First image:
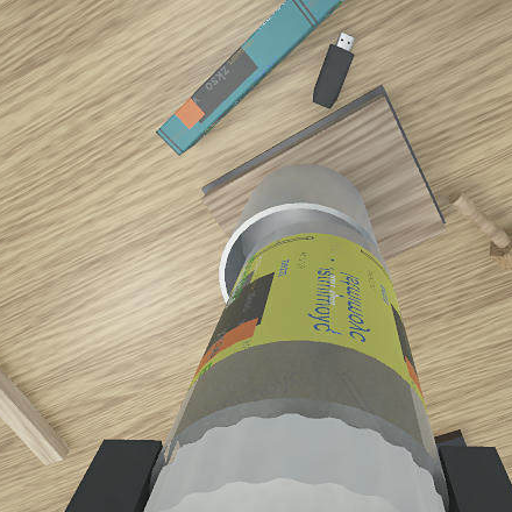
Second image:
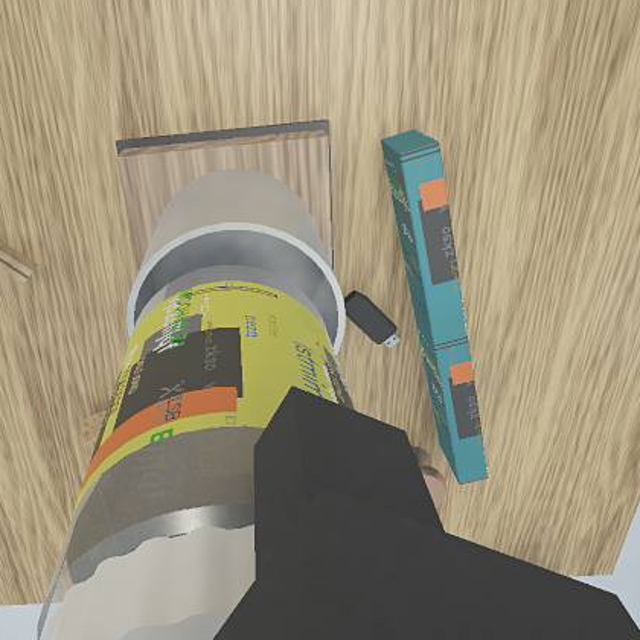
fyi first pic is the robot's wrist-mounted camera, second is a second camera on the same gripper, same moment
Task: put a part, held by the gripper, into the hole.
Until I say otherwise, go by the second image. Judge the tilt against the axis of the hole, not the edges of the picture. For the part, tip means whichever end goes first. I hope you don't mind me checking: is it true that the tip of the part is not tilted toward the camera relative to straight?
Yes
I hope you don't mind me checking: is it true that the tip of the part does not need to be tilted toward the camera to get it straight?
No
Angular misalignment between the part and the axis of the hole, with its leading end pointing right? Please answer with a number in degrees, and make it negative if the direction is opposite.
-1.0
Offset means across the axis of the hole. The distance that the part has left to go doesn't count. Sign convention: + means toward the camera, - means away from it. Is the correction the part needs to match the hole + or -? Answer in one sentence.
The correction is +.
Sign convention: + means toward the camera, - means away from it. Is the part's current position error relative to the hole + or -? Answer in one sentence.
The error is -.
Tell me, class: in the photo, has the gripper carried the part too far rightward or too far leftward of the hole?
It has carried it too far leftward.
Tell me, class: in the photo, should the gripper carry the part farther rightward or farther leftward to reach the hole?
It should carry it farther rightward.
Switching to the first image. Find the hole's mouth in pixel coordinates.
(302, 281)
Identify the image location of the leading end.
(315, 289)
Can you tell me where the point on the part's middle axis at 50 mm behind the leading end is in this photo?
(308, 376)
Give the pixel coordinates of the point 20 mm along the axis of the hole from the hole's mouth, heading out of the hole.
(300, 307)
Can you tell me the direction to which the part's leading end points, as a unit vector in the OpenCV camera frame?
[0.03, -0.40, 0.92]
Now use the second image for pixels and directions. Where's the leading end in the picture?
(230, 353)
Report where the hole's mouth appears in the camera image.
(236, 326)
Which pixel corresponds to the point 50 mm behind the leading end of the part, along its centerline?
(232, 469)
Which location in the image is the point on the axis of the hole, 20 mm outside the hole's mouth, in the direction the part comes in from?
(236, 361)
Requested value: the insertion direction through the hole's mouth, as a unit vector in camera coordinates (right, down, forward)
[-0.03, -0.43, 0.90]
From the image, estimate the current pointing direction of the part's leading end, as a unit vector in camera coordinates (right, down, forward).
[-0.05, -0.41, 0.91]
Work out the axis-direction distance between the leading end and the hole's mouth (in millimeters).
7 mm
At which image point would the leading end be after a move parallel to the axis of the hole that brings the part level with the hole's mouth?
(230, 341)
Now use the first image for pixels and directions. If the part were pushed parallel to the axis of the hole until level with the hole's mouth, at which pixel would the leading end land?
(315, 280)
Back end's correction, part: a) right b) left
a
